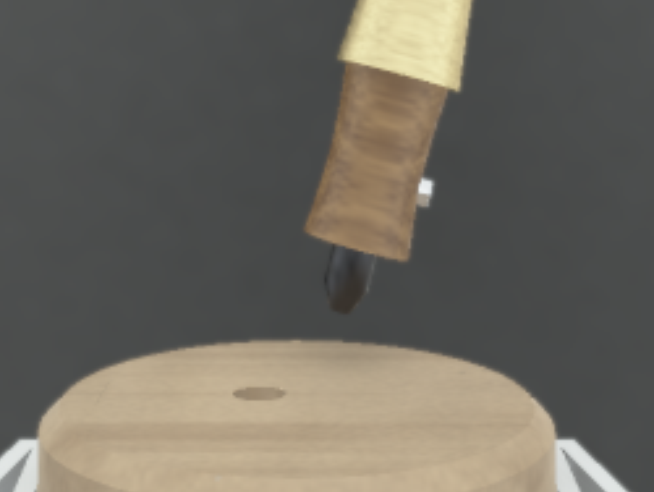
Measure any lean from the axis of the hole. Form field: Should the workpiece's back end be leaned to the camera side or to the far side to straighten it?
The back end should be leaned 4.2° to the camera side.
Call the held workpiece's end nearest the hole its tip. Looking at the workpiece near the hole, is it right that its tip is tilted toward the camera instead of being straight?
Yes
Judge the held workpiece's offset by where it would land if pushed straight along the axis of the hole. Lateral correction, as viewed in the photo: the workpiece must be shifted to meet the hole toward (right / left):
Left
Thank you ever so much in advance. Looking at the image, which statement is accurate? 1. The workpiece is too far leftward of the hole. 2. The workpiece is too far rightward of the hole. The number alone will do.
2
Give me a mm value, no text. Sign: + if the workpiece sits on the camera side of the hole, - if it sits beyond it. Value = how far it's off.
-3
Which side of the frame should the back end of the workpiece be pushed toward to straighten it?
Left
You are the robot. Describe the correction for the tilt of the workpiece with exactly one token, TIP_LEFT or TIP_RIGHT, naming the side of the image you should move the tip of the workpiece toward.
TIP_RIGHT
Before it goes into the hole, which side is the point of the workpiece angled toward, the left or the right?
It's angled toward the left.
